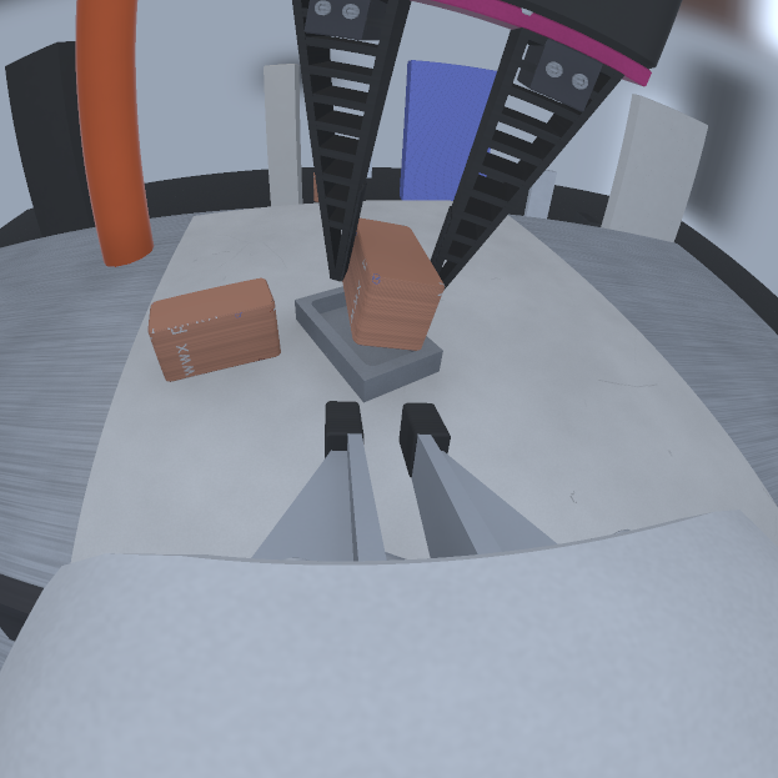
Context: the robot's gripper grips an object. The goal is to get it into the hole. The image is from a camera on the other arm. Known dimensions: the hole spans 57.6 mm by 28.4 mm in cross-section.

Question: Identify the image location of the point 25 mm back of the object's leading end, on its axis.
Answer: [392, 254]
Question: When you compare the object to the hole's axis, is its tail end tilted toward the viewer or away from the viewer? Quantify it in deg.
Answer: Away, 1.3 degrees
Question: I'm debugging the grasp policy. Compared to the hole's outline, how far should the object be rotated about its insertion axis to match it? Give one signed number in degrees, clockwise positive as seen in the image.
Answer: -23.2°
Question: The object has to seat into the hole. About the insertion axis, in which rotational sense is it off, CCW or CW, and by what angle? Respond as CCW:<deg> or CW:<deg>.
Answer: CW:23.2
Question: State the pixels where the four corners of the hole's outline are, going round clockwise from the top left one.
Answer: [308, 301], [358, 288], [425, 347], [369, 368]
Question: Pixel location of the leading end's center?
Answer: [377, 307]
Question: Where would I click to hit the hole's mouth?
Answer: [363, 322]
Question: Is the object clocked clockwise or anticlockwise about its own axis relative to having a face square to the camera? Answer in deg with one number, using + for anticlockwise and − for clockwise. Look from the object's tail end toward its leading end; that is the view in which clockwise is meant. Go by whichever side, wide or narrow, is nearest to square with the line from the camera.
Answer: +17.4
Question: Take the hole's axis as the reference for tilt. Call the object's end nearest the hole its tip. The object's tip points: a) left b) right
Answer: a
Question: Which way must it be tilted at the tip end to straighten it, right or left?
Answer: right
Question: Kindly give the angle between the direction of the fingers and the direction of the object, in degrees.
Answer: 8.5 degrees
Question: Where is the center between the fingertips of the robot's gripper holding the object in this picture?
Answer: [382, 285]
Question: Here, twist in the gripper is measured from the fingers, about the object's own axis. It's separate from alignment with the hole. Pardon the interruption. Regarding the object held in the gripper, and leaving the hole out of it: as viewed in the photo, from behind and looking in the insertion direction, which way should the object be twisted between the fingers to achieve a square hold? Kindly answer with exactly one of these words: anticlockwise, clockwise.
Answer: clockwise
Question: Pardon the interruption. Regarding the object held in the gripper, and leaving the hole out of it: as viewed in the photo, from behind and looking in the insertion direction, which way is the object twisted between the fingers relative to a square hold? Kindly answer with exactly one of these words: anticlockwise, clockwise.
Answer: anticlockwise
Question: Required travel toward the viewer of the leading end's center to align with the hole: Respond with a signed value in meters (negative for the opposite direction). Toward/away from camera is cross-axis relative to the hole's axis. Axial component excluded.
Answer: -0.0096
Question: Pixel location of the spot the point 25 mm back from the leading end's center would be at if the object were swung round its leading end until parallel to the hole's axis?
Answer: [379, 253]
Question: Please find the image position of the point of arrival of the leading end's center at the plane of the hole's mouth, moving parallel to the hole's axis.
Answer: [375, 335]
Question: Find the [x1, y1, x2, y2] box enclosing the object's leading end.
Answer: [341, 272, 420, 351]
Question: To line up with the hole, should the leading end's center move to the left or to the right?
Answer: Left
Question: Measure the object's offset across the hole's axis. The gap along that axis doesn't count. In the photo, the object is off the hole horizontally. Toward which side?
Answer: The right side
